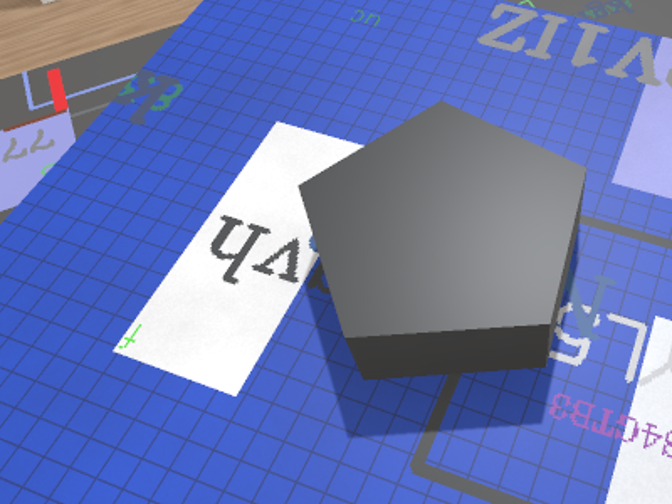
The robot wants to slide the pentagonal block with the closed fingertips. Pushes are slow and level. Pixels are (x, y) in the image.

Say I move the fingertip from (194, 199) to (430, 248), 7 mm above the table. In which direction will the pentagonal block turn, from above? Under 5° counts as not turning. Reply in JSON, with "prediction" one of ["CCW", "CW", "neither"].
{"prediction": "neither"}

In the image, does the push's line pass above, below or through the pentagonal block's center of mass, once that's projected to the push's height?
Through it

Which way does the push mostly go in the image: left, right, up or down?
right
